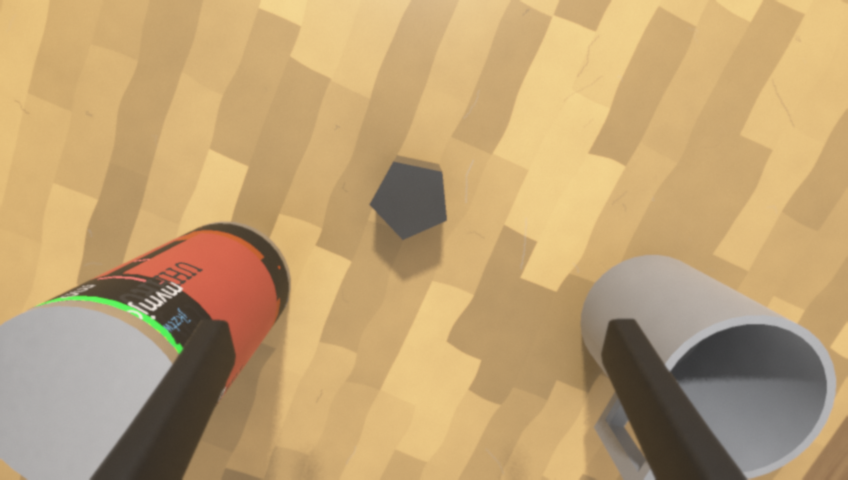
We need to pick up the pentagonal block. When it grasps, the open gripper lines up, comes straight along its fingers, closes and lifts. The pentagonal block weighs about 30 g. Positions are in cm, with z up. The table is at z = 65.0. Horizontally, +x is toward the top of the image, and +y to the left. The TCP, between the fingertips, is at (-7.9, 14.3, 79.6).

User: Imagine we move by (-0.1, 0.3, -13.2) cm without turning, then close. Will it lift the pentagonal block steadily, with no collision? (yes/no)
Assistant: no

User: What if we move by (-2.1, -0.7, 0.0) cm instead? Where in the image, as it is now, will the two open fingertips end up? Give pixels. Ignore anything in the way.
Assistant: (267, 415) and (623, 413)

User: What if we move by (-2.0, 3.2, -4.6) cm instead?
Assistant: (193, 334) and (455, 333)
